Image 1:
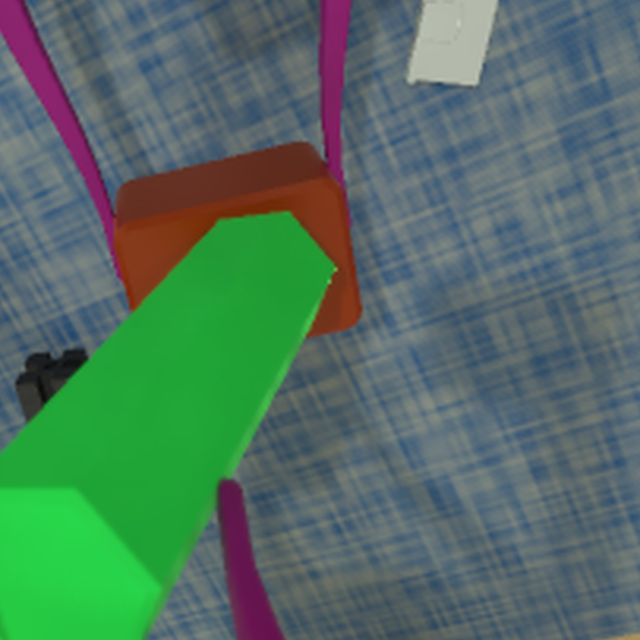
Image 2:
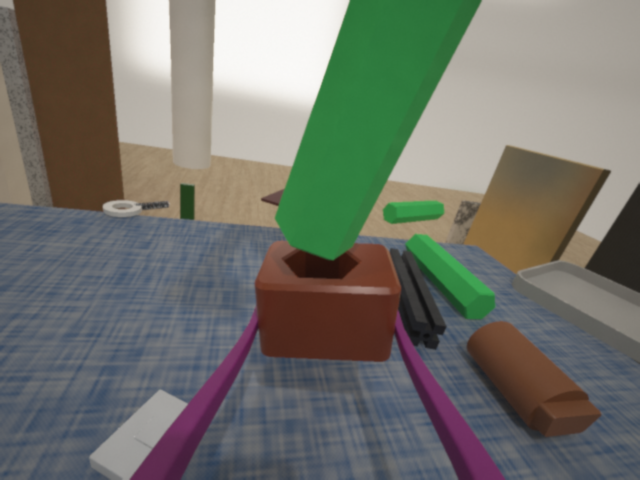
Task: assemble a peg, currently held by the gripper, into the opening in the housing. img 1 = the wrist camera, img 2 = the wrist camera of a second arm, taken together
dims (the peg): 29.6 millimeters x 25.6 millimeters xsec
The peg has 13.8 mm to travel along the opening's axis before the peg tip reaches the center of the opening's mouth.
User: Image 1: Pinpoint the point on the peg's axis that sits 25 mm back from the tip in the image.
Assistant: (234, 317)
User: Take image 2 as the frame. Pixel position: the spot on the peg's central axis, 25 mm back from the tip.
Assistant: (340, 171)
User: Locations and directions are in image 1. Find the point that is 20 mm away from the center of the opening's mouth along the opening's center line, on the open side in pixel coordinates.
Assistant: (263, 318)
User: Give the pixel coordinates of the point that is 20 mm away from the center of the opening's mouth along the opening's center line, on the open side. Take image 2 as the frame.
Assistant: (322, 212)
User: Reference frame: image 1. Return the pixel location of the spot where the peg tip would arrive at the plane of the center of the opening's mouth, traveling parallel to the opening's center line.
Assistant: (258, 248)
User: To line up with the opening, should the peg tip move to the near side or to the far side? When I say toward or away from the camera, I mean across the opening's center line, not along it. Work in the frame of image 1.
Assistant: far side
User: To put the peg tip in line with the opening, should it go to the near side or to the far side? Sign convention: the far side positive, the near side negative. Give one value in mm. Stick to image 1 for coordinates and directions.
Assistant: 7.3
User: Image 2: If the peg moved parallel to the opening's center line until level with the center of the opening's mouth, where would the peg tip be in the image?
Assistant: (312, 269)
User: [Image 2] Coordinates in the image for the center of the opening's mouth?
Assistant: (321, 259)
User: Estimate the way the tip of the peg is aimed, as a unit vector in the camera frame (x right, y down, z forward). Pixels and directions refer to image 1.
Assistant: [0.40, -0.37, 0.84]
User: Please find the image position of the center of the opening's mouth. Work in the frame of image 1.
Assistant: (252, 281)
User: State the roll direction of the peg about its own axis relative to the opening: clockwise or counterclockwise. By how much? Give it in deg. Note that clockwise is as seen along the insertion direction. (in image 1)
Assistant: 1 degree counterclockwise
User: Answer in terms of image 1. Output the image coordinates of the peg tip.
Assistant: (266, 271)
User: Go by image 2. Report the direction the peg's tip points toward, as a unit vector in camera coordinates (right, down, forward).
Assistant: [-0.36, 0.78, 0.51]
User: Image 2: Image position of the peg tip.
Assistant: (313, 235)
